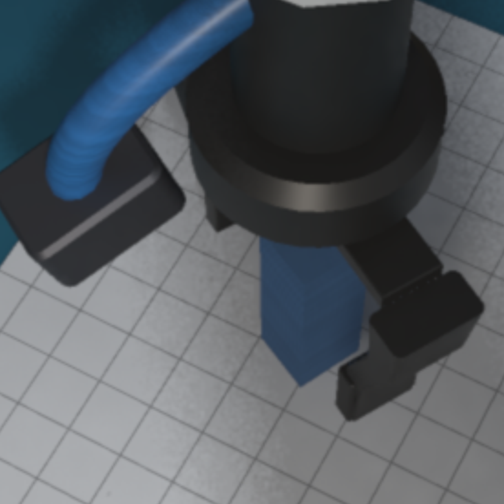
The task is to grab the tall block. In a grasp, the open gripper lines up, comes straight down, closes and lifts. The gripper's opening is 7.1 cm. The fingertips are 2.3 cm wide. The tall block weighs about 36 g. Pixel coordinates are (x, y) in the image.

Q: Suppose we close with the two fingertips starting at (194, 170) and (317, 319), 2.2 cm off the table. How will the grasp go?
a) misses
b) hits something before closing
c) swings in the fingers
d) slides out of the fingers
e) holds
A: b
